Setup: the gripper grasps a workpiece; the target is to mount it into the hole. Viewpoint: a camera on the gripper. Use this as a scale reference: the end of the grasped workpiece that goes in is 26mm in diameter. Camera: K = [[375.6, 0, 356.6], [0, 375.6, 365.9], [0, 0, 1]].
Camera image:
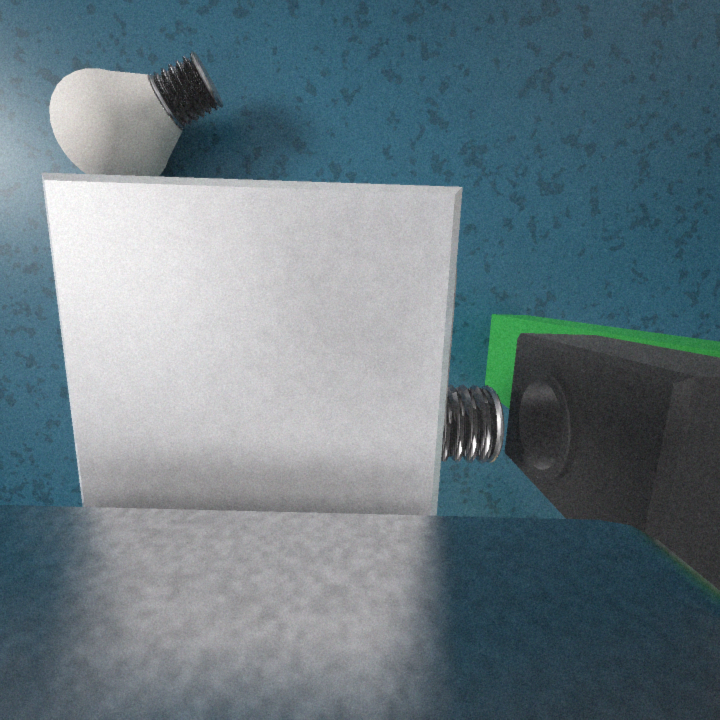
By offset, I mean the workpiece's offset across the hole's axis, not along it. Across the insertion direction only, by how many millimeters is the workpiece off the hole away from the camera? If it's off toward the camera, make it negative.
+10.4 mm

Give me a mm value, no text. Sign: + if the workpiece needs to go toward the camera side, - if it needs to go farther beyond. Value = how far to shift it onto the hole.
10.4
